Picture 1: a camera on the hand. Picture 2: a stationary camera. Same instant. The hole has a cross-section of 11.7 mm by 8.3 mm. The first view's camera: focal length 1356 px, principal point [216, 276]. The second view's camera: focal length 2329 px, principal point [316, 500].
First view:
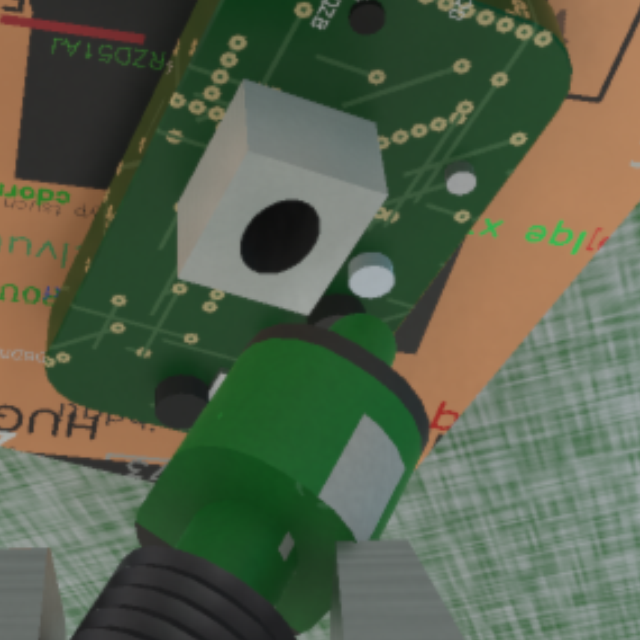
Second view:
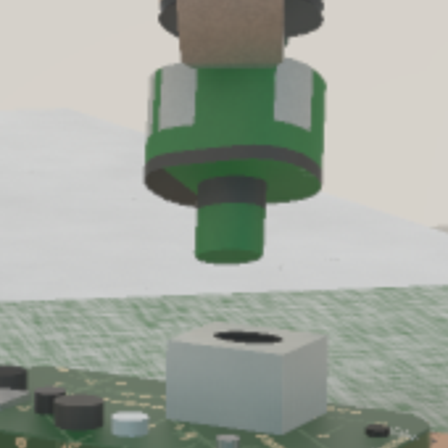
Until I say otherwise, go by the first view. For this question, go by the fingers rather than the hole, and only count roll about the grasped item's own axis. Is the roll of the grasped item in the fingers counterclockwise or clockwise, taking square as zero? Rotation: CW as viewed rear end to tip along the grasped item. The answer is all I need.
clockwise
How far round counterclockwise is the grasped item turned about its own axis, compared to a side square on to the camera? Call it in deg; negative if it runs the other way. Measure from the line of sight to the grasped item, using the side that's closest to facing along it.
-5
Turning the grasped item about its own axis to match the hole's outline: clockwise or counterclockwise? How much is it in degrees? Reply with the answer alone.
2° clockwise
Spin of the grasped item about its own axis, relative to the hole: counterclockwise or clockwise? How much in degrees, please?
2° counterclockwise
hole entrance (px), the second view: [248, 337]
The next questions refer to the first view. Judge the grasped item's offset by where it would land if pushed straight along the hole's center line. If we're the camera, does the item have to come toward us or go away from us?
toward us
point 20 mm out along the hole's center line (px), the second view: [250, 209]
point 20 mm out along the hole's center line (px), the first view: [290, 373]
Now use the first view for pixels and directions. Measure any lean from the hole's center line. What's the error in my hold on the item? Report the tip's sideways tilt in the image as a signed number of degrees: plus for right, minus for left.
28°
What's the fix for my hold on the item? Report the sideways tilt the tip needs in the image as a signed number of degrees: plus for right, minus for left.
-28°
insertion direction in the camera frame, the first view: [-0.02, -0.70, 0.71]
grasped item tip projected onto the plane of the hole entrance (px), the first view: [348, 254]
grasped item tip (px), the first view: [360, 346]
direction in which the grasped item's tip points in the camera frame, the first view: [0.45, -0.62, 0.64]
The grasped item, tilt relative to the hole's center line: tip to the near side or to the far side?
far side
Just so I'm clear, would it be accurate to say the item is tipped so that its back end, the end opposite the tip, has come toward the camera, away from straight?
Yes
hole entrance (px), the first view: [279, 237]
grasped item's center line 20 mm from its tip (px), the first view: [279, 484]
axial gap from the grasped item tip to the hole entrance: 14.0 mm
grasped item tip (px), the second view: [228, 257]
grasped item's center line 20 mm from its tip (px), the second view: [235, 132]
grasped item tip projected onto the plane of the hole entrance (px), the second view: [227, 347]
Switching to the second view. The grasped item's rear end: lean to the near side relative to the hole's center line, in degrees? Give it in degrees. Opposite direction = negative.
-28
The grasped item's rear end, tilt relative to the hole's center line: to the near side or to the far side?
far side
